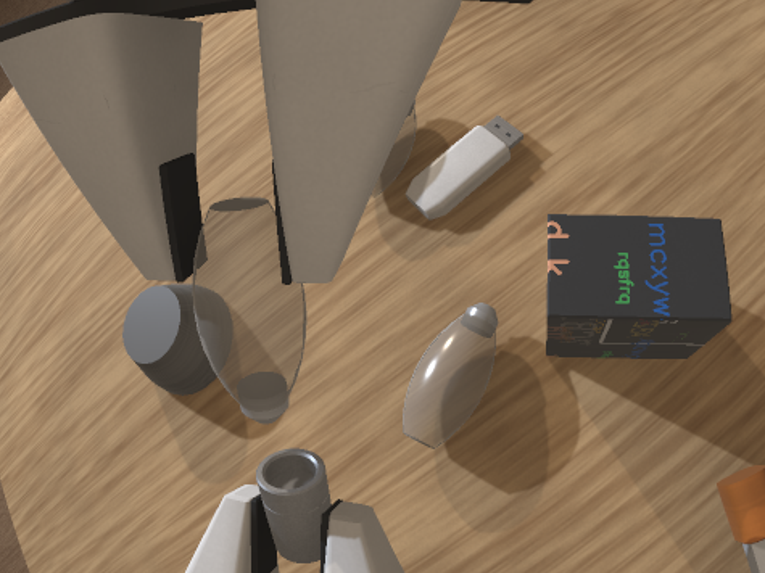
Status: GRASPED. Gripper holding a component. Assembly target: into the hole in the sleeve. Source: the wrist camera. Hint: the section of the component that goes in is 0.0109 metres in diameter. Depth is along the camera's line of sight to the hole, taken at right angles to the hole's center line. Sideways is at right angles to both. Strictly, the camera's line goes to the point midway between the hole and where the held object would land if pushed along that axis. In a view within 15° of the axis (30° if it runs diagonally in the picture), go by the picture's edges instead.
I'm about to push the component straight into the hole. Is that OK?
No. Shift the component 3 mm to the right and 9 mm nearer to the camera. Then push it straight in.

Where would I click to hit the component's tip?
(267, 416)

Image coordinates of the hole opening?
(290, 469)

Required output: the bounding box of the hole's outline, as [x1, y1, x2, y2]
[264, 453, 315, 487]

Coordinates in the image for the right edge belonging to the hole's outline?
(315, 464)

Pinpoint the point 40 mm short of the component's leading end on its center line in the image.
(242, 242)

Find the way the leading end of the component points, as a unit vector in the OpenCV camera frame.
[-0.02, 0.91, 0.41]

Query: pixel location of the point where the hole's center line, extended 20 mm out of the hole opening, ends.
(275, 393)

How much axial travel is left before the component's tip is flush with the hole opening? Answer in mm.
9 mm

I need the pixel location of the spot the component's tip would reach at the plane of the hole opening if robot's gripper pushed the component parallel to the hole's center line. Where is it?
(273, 447)
